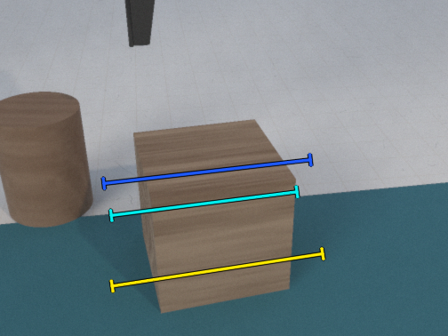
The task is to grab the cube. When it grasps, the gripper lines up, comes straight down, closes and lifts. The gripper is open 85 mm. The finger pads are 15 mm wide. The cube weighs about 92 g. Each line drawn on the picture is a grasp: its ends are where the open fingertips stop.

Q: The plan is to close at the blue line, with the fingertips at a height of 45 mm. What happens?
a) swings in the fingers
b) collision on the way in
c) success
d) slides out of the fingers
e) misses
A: c
